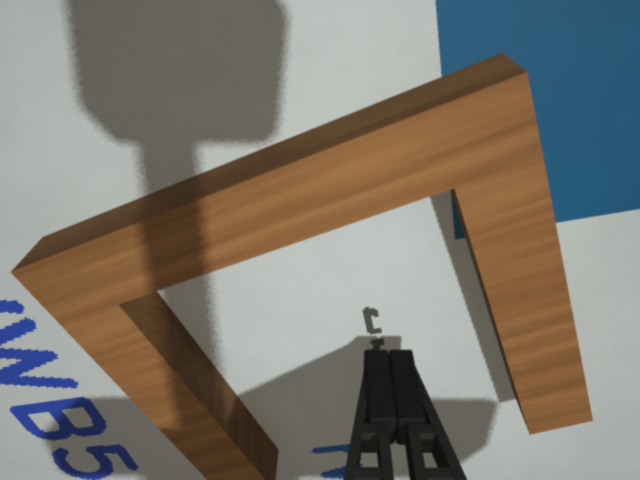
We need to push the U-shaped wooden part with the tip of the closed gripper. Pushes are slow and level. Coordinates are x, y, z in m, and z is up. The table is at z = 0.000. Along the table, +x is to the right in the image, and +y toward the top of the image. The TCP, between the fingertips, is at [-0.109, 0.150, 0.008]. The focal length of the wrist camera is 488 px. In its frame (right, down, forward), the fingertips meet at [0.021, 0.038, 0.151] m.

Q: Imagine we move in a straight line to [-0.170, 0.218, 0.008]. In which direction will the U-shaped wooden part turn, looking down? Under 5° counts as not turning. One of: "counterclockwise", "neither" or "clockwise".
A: neither

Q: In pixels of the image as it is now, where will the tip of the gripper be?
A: [149, 151]

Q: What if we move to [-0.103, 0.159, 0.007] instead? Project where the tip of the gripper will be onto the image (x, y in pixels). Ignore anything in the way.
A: [408, 338]
